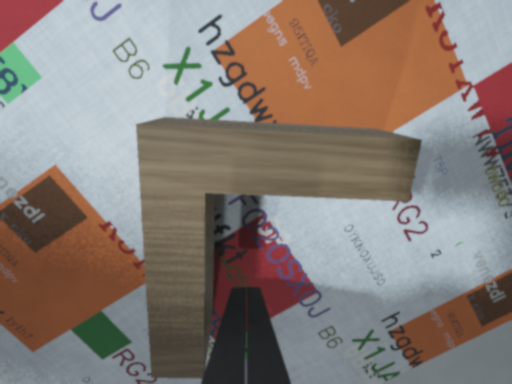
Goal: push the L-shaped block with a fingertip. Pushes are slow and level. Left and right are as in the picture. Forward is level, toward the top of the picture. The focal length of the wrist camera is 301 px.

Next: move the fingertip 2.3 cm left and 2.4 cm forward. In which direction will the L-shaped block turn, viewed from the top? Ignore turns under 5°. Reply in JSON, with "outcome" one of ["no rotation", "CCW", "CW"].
{"outcome": "CW"}

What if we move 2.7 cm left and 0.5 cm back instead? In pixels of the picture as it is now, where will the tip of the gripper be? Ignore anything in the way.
(182, 303)

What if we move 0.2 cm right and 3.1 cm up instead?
(251, 350)
